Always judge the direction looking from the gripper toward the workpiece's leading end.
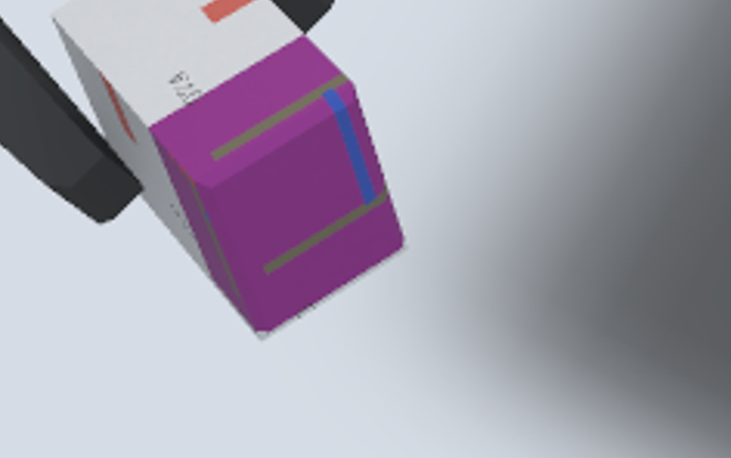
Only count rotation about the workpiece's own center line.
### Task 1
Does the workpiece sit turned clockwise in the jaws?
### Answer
no
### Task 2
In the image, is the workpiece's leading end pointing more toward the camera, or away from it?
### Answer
toward
